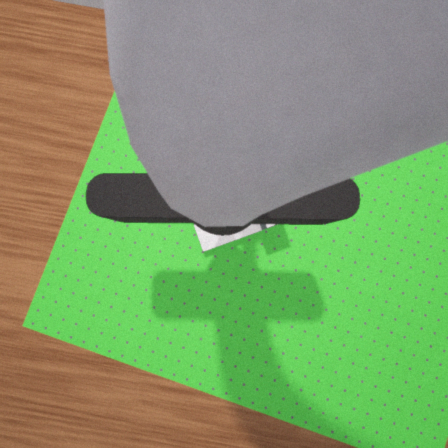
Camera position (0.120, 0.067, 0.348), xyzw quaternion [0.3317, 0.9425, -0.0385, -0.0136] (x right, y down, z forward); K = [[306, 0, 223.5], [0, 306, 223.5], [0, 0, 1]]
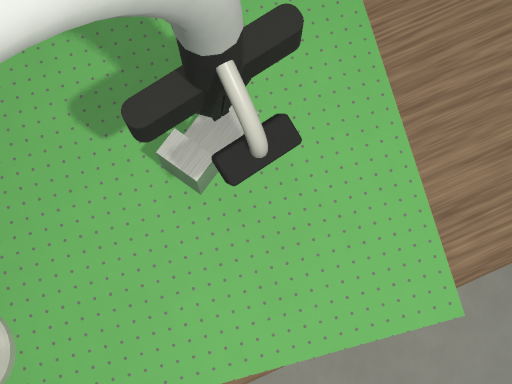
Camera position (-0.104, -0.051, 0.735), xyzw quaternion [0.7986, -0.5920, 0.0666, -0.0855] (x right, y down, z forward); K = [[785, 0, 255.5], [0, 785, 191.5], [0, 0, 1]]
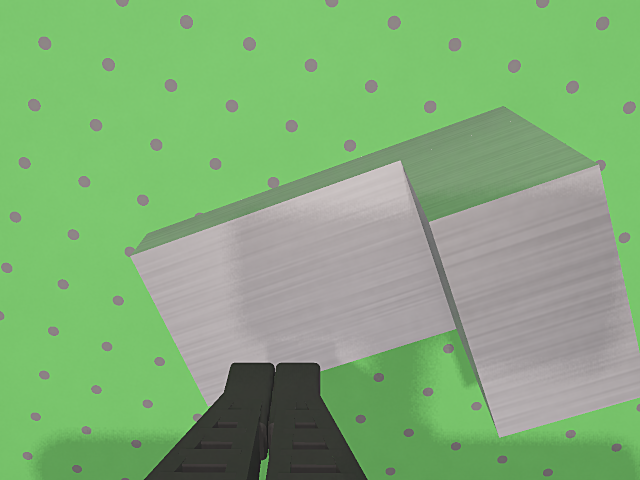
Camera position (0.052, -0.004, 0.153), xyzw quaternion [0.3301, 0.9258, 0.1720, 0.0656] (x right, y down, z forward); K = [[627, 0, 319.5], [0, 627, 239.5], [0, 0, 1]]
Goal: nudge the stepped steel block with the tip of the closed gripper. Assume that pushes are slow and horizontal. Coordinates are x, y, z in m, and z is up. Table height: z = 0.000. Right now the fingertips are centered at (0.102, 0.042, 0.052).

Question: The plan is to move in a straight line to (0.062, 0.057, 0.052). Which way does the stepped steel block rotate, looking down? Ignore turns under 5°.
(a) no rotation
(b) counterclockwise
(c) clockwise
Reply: a
